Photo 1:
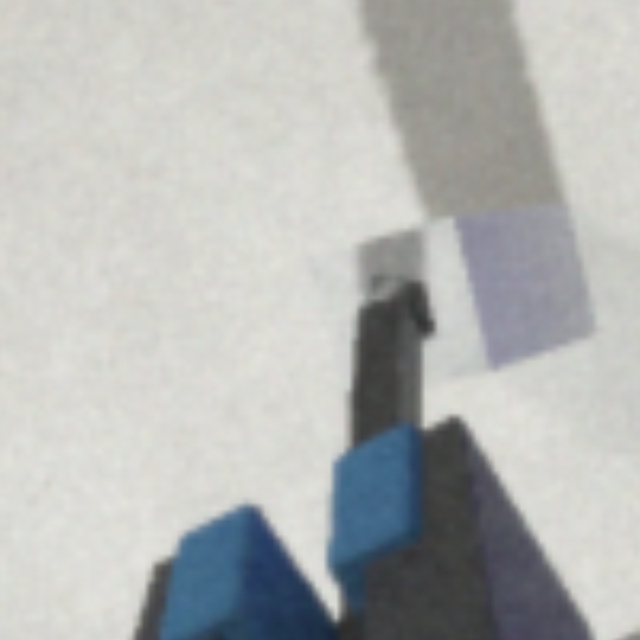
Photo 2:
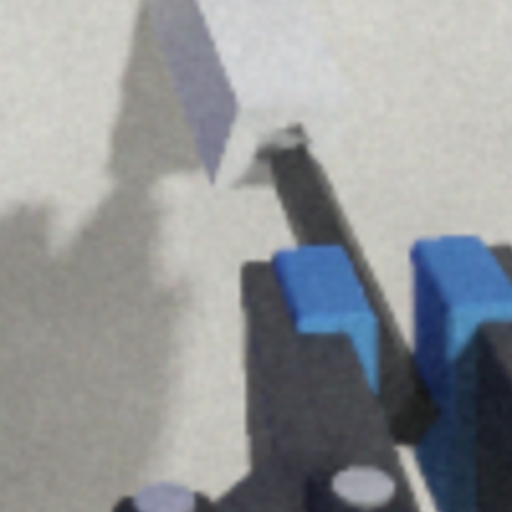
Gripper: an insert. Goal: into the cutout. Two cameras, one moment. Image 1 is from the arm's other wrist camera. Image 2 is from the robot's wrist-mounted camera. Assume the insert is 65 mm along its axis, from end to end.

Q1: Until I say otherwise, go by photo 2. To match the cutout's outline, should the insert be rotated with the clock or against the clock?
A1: with
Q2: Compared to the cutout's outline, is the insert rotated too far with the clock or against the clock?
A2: against
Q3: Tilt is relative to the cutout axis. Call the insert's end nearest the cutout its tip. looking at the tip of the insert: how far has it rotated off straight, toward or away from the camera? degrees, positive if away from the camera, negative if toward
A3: +28°
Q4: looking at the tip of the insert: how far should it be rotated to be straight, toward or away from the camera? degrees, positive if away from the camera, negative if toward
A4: -28°
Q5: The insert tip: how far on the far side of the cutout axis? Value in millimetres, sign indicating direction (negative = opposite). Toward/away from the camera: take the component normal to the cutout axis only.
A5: -0.8
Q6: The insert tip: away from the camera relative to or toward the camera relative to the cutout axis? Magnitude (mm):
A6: Toward, 0.8 mm
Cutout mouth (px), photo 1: [398, 314]
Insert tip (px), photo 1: [384, 326]
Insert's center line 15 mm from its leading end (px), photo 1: [383, 392]
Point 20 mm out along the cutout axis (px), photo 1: [325, 332]
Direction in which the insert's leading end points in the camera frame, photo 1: [0.02, -0.56, 0.83]
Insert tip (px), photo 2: [294, 166]
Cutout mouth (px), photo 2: [282, 146]
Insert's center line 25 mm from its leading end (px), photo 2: [327, 243]
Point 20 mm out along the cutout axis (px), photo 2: [328, 257]
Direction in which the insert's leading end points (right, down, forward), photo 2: [-0.03, -0.24, 0.97]
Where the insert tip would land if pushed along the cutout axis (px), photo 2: [284, 142]
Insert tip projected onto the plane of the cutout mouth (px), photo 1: [400, 322]
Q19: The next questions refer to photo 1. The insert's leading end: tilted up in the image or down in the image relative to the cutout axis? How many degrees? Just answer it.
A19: Up, 24°
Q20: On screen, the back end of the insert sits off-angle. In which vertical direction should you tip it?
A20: Up
